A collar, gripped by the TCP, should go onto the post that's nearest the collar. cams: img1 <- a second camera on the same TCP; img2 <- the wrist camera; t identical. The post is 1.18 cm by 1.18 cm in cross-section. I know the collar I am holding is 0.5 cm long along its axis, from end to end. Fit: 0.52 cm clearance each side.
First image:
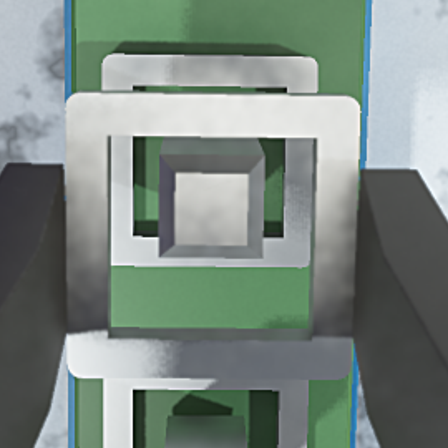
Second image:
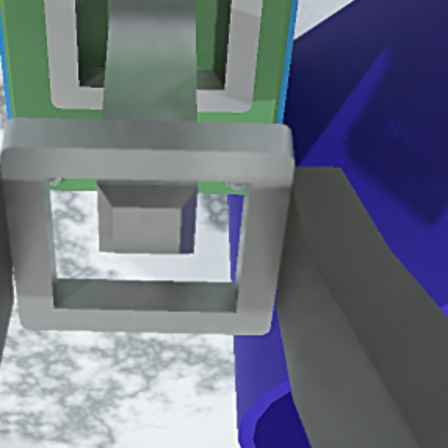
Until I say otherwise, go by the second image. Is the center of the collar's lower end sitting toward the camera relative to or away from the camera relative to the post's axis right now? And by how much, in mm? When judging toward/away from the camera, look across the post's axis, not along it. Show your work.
Leading end at (146, 218), post at (146, 231)
Gap along the axis ≈ 0.2 mm
Pushed straight on, it lands at (146, 217)
Its miss has a component of 14.0 px toward the camera
Scale that way ≈ 5.81 px/mm
Offset = 14.0 / 5.81 = 2.4 mm
Final answer: toward, 2.4 mm
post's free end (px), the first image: (211, 209)
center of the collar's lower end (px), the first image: (211, 231)
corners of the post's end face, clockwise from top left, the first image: (175, 173), (248, 174), (247, 245), (175, 244)
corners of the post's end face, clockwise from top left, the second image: (112, 207), (181, 208), (179, 254), (113, 253)
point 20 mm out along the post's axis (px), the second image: (142, 369)
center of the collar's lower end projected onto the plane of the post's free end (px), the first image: (211, 231)
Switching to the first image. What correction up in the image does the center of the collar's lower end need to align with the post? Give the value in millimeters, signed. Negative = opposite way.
2.4
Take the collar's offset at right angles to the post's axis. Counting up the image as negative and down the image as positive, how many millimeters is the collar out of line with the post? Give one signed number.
+2.4 mm
